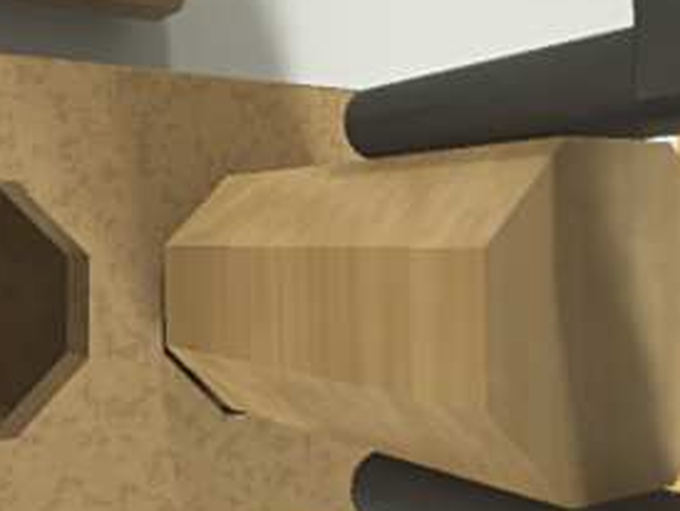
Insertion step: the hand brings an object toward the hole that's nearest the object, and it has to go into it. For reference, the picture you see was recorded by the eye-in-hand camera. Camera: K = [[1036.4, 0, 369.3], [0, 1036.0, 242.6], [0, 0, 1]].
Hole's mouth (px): (266, 299)
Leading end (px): (271, 290)
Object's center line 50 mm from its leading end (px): (579, 314)
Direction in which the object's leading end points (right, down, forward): [-0.56, 0.00, 0.83]
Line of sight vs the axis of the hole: 30°
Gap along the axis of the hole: 3.5 mm
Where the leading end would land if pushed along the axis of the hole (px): (257, 289)

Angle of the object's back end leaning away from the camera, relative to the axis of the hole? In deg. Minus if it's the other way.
-1

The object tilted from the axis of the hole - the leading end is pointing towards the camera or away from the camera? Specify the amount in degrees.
Away, 1°

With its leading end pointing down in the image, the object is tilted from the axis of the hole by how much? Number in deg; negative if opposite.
-1

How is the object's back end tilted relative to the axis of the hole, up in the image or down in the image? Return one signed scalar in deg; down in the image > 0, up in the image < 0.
1

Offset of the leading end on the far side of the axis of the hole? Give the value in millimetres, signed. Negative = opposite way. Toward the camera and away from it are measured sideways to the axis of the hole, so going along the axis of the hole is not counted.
-1.5

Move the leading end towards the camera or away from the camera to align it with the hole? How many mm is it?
Away, 1.5 mm

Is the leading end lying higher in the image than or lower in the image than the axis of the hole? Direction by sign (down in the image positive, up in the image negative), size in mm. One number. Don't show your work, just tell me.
-1.1

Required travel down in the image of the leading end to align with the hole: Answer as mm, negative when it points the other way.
1.1
